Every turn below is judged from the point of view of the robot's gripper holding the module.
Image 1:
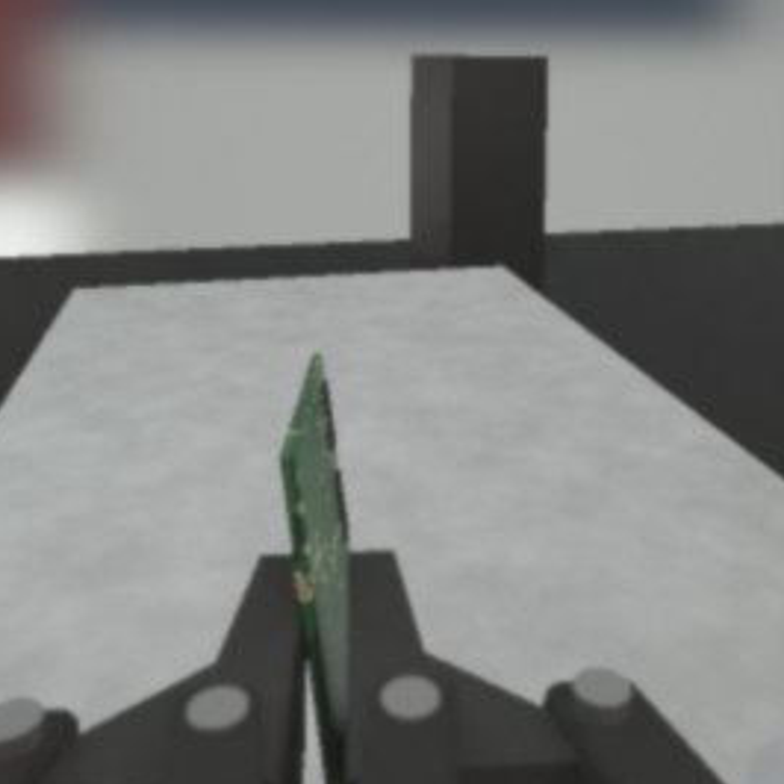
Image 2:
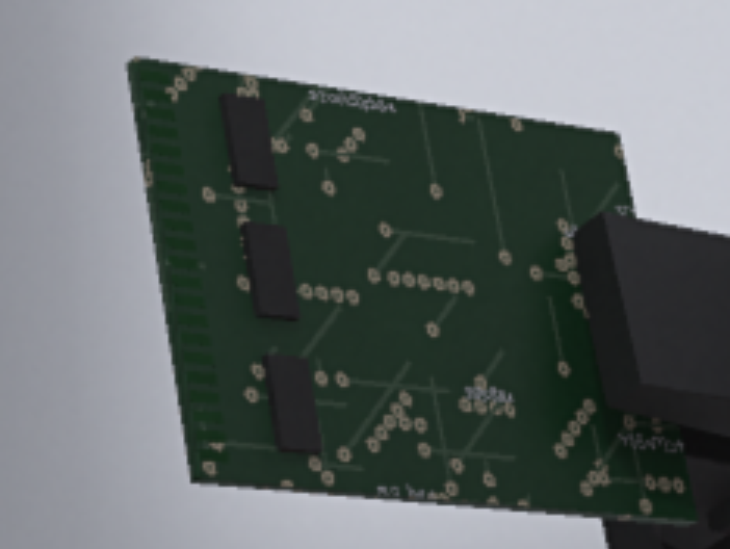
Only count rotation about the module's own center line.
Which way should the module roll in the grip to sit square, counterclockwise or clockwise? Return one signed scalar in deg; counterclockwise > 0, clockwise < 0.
-9
